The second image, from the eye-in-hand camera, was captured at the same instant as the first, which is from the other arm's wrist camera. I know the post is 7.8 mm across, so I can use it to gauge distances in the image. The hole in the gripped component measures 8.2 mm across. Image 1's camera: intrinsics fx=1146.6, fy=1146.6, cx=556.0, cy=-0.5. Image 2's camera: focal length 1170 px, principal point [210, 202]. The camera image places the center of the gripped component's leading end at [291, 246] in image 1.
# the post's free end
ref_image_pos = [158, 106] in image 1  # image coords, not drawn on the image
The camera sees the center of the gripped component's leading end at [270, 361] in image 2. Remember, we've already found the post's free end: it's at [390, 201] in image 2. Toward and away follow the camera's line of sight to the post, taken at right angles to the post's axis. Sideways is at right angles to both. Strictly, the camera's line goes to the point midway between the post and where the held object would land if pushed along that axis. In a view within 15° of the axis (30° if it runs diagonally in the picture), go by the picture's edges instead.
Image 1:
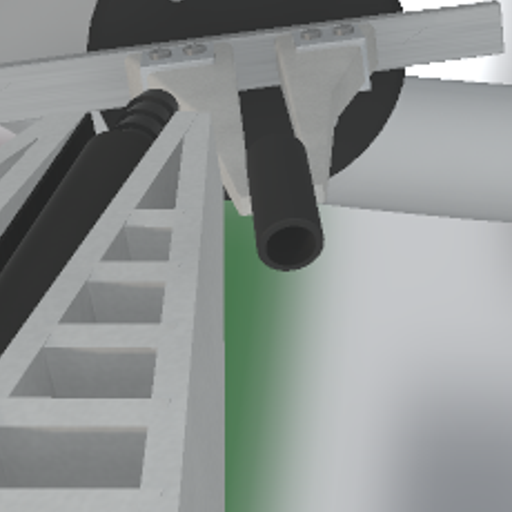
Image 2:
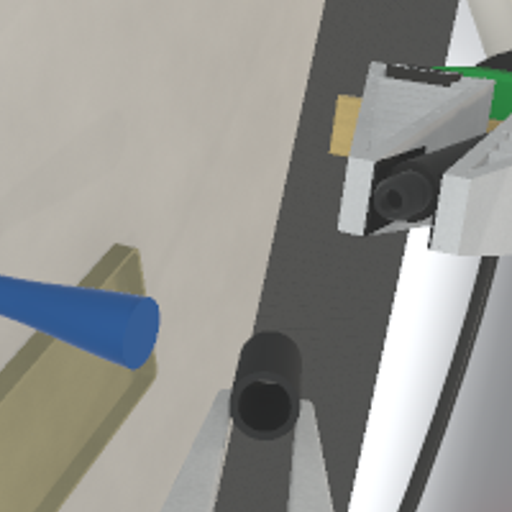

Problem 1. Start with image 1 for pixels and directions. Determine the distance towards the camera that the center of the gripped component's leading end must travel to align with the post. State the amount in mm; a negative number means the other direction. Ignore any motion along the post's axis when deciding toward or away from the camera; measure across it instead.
20.7

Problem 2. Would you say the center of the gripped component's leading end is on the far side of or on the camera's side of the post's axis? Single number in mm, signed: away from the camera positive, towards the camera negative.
20.7

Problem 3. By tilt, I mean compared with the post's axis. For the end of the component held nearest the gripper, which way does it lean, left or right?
left

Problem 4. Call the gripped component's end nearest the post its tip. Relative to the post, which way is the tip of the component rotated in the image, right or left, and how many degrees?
Right, 17 degrees

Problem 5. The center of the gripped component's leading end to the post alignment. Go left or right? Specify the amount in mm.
left, 27.1 mm

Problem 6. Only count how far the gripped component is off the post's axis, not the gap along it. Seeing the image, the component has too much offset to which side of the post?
The right
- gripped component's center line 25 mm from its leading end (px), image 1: [276, 158]
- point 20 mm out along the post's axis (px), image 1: [197, 40]
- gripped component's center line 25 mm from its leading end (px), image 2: [264, 405]
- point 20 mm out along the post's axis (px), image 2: [358, 216]
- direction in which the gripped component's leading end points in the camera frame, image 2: [0.09, -0.14, 0.99]
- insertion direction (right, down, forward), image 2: [0.39, -0.12, 0.91]
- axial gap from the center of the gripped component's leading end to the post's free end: 5.9 mm
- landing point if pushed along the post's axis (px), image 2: [281, 353]
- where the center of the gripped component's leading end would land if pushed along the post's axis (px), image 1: [283, 270]
